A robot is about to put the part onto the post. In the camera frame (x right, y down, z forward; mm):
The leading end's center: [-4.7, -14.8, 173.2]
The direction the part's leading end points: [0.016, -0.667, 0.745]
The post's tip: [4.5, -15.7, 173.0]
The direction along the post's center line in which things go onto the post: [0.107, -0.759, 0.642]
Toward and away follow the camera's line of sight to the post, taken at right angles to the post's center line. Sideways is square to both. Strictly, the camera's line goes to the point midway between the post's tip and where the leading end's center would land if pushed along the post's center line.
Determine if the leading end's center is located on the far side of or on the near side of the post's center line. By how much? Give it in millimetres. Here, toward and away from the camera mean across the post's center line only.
far side, 1.7 mm
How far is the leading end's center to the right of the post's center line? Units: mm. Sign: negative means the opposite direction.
-9.0
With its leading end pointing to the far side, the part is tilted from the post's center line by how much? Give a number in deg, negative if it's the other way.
8.4
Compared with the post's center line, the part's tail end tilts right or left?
right
